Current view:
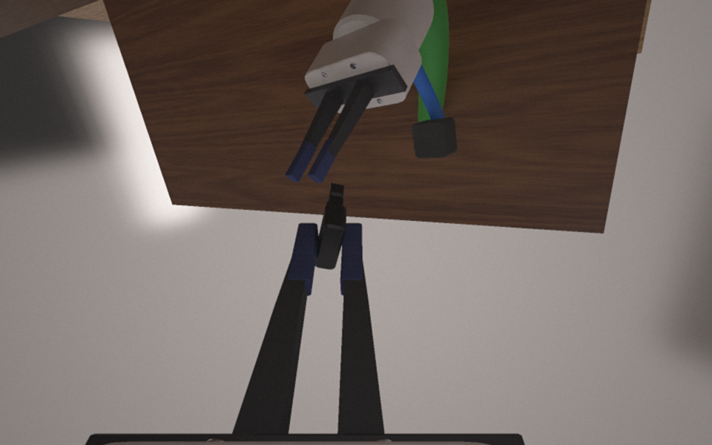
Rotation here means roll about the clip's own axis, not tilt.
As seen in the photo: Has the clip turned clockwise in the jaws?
yes
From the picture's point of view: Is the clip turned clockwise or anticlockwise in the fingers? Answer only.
clockwise
